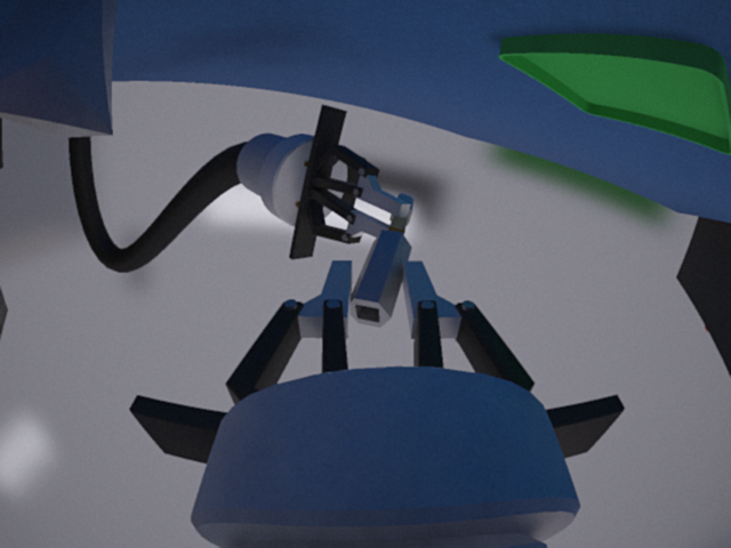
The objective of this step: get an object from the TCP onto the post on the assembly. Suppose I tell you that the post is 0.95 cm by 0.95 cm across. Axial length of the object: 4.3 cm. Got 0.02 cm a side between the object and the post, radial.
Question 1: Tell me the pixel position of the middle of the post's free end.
(394, 236)

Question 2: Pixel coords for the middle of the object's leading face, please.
(392, 244)

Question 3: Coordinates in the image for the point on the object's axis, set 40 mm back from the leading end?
(369, 307)

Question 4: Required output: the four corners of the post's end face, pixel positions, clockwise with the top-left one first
(389, 225), (405, 231), (400, 246), (384, 241)

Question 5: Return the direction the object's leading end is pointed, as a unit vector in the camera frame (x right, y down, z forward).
[0.31, -0.69, 0.65]

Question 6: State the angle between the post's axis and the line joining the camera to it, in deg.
16°

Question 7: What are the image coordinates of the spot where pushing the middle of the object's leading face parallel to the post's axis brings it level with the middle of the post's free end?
(396, 232)

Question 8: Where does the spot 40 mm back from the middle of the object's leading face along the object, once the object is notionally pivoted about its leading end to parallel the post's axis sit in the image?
(383, 274)

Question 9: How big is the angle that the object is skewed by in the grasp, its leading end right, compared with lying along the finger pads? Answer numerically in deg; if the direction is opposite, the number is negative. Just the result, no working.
+16

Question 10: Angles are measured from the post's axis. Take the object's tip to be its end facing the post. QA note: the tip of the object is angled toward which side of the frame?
Right

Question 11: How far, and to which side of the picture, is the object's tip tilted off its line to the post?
2° to the right

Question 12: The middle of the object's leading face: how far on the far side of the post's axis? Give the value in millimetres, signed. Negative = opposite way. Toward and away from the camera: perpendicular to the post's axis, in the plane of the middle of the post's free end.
-2

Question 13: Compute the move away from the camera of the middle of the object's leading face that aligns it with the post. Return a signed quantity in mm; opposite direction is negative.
+2

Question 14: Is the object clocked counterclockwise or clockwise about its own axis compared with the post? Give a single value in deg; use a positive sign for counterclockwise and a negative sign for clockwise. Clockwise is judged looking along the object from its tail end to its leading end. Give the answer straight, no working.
+14

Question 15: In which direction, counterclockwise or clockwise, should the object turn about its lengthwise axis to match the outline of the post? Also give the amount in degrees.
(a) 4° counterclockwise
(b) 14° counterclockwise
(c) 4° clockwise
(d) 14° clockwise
d

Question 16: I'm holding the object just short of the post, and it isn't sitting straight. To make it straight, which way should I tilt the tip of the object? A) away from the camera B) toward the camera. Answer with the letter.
A

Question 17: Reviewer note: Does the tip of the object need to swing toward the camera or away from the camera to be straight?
The tip needs to swing 26° away from the camera.
